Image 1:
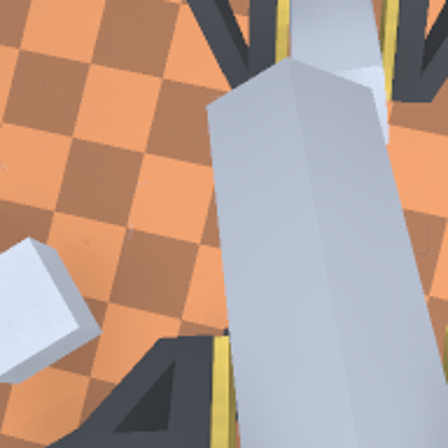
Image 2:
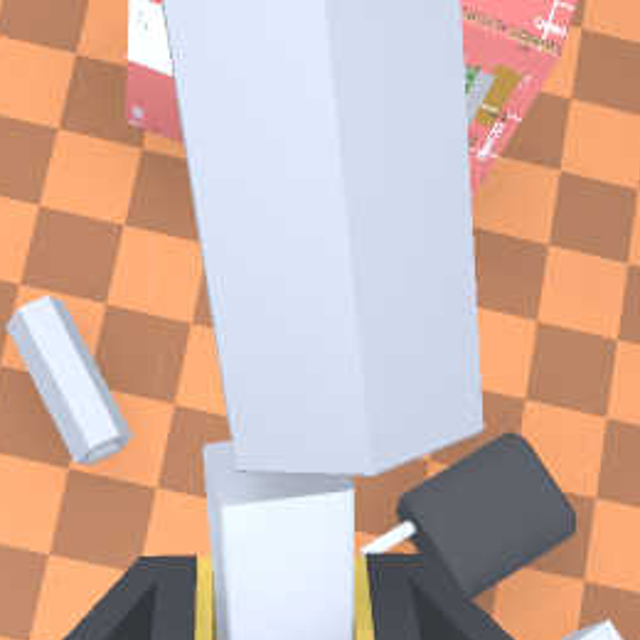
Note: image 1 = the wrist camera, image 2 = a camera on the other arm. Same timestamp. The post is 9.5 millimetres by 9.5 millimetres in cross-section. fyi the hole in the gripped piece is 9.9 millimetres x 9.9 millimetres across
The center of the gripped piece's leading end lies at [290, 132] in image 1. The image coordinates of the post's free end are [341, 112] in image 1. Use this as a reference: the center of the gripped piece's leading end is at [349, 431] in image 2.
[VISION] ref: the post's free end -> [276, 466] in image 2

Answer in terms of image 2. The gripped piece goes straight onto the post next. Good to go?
No. Tilt the gripped piece's tail end 6° right and 8° closer to the camera, pivoting on its leading end. Roll it 4° counterclockwise, as seen from its tail end. Move the gripped piece 0.53 cm left and 0.19 cm closer to the camera. Then slide it straight on.

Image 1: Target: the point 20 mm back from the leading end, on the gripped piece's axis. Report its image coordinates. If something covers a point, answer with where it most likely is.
[314, 270]

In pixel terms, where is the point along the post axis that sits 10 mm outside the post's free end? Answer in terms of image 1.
[347, 164]

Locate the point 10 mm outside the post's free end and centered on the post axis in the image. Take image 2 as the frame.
[271, 332]

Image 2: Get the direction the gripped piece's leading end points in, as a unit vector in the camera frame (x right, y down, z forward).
[0.16, 0.88, 0.45]

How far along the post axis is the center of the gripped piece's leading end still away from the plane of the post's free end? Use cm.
0.16 cm

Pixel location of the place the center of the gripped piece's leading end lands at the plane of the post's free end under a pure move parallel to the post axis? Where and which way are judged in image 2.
[349, 451]

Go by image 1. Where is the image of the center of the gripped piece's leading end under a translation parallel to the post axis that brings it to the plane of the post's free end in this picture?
[290, 125]

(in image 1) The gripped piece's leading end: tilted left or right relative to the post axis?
Left

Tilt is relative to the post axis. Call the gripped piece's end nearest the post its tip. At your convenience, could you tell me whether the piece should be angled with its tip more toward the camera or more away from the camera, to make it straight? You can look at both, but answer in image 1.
Away

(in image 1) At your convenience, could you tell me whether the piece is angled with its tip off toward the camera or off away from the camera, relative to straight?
Toward
